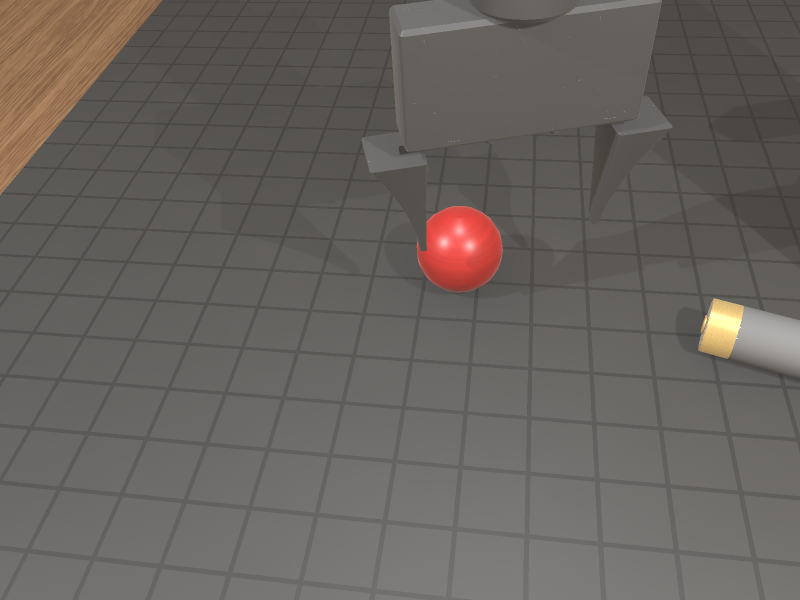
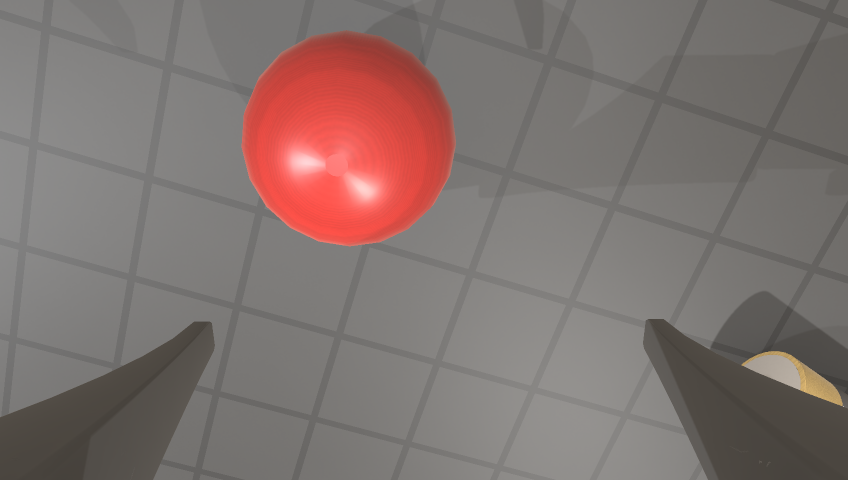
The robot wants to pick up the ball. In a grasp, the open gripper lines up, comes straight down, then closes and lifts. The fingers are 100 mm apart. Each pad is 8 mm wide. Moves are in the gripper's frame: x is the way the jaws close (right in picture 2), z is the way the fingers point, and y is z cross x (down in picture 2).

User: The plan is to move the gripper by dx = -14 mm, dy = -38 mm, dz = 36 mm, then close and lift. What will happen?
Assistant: It's held firmly, and lifts cleanly.

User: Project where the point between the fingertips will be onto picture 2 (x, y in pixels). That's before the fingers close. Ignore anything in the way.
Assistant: (374, 141)

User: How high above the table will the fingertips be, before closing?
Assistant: 32 mm
